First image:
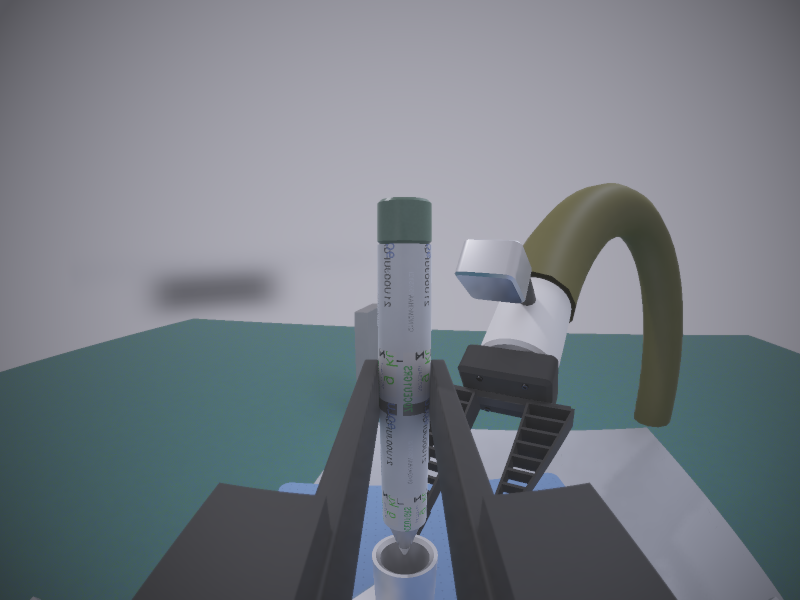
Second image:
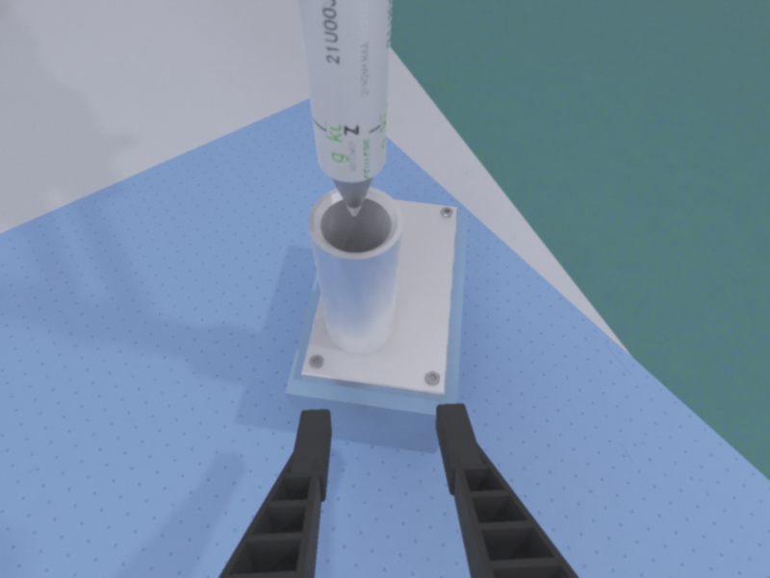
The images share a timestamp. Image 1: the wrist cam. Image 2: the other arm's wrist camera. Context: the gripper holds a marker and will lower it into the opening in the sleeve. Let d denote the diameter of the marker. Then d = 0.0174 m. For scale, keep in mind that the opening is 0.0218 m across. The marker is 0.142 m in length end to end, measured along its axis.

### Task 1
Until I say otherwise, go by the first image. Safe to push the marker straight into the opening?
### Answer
Yes. It's lined up and straight, so guide it straight in.
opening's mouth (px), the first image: (404, 554)
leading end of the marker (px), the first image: (404, 553)
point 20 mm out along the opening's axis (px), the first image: (404, 522)
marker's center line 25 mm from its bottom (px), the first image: (404, 512)
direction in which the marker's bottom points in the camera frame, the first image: [0.00, 0.99, 0.14]
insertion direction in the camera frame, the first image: [0.00, 0.99, 0.14]
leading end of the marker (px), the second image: (354, 214)
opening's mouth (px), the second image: (355, 220)
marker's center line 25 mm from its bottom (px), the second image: (351, 149)
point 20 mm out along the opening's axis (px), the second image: (353, 171)
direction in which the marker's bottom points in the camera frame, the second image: [-0.03, 0.52, 0.85]
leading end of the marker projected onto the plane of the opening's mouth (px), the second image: (354, 217)
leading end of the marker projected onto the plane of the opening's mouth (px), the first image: (404, 555)
